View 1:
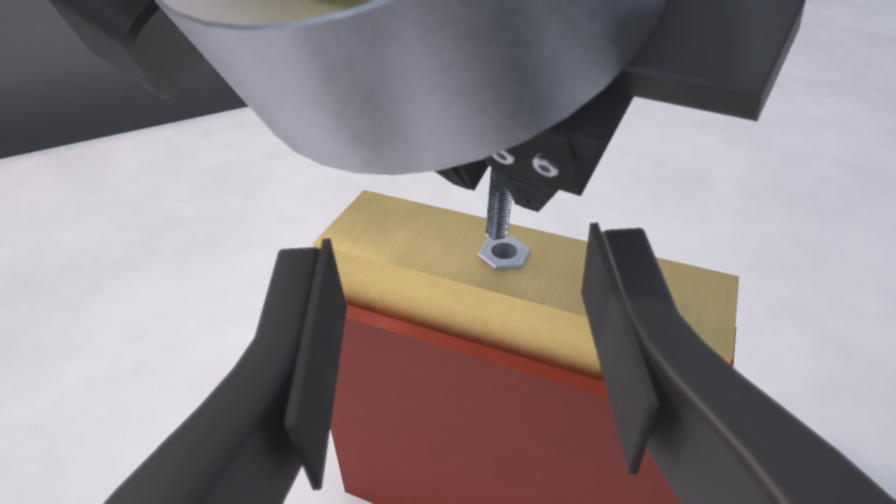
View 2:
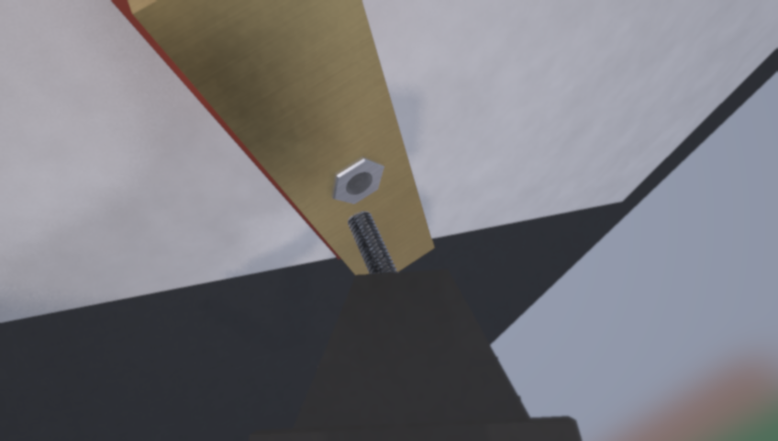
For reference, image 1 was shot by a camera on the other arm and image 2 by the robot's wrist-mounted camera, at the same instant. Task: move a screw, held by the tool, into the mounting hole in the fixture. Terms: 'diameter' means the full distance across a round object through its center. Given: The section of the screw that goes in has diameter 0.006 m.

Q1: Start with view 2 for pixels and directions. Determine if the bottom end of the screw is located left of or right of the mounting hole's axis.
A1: Left
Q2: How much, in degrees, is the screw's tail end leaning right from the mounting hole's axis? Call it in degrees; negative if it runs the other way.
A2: -8
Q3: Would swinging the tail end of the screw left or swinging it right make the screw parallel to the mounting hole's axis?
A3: Right
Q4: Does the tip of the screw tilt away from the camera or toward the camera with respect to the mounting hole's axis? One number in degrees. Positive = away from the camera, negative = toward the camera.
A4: -5
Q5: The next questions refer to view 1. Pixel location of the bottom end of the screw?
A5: (496, 233)
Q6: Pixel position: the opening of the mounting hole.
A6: (504, 250)
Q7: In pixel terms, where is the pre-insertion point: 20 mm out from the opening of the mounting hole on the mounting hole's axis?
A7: (507, 189)
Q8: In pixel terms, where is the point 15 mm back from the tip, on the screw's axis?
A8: (501, 190)
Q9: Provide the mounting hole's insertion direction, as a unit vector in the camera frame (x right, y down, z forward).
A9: [0.01, 0.78, 0.63]
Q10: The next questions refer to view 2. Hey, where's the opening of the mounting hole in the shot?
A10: (359, 183)
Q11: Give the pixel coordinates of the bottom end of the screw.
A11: (358, 218)
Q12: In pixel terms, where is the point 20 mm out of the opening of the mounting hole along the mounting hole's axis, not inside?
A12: (400, 242)
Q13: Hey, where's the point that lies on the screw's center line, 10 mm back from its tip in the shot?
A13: (375, 254)
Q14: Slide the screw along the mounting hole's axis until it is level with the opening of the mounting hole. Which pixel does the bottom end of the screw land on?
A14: (341, 191)
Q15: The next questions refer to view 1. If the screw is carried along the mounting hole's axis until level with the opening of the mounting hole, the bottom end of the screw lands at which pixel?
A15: (495, 260)
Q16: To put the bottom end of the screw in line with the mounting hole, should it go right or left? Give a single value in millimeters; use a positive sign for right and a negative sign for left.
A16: 2.4
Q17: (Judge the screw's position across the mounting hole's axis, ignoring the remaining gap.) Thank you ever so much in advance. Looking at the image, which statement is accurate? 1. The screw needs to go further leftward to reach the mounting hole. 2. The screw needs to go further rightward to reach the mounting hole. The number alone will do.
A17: 2
